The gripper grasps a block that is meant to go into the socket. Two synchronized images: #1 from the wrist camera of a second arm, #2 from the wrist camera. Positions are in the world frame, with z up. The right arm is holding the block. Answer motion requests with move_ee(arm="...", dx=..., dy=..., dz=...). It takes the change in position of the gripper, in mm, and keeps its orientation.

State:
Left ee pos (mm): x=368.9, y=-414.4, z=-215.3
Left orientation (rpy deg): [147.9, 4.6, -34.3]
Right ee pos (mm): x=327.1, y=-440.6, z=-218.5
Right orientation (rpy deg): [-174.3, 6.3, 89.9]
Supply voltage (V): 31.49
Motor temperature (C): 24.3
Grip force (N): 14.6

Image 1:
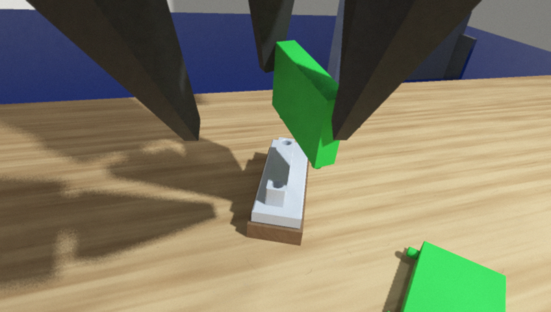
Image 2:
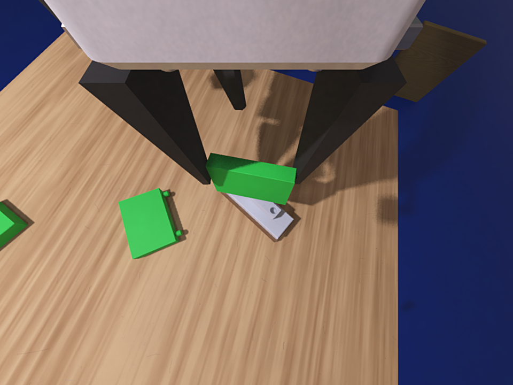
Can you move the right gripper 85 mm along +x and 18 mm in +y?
move_ee(arm="right", dx=85.0, dy=18.0, dz=0.0)
